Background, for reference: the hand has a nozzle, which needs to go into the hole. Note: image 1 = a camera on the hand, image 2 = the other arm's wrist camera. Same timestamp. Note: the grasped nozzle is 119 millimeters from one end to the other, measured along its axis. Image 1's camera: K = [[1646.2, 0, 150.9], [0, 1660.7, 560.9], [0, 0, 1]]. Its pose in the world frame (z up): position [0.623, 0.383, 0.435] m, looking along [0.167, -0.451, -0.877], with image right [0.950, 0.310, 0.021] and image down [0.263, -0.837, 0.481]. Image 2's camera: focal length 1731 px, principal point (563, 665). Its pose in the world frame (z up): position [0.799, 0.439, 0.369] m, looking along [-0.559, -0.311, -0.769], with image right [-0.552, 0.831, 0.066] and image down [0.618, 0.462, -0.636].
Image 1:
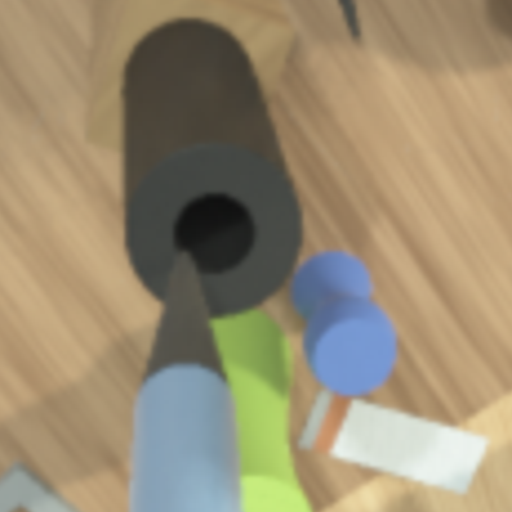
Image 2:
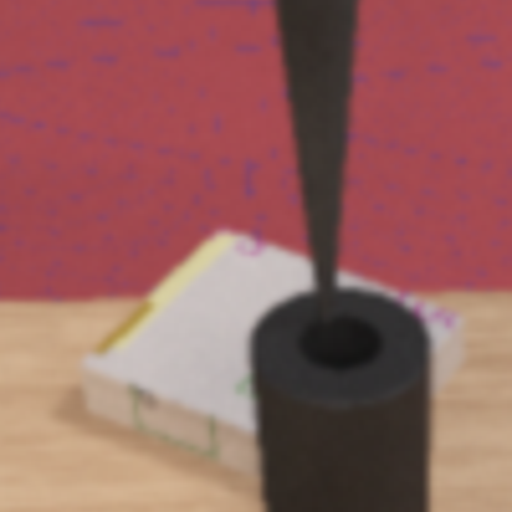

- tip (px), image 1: (184, 259)
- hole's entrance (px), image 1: (214, 233)
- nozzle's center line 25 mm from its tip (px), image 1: (184, 324)
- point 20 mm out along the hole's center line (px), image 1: (222, 282)
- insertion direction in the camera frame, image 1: [-0.02, -0.48, 0.88]
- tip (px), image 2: (326, 316)
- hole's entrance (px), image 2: (340, 342)
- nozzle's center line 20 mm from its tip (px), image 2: (322, 190)
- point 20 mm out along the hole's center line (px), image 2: (335, 218)
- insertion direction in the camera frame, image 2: [-0.07, 0.64, 0.77]
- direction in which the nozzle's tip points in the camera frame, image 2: [-0.08, 0.66, 0.75]
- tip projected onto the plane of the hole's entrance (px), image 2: (326, 318)
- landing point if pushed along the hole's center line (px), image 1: (184, 259)
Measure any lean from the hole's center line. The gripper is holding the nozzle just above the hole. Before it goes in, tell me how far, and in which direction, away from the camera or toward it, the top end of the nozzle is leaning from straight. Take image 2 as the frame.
1.9 degrees, away from the camera
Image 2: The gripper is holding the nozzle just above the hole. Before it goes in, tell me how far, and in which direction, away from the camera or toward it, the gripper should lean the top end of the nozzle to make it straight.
1.9 degrees, toward the camera
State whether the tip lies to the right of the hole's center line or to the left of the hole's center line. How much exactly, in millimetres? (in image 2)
1.8 mm left
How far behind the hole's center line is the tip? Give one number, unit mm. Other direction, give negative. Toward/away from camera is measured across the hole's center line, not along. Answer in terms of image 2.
5.1
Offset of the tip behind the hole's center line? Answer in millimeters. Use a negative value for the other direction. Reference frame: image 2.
5.1
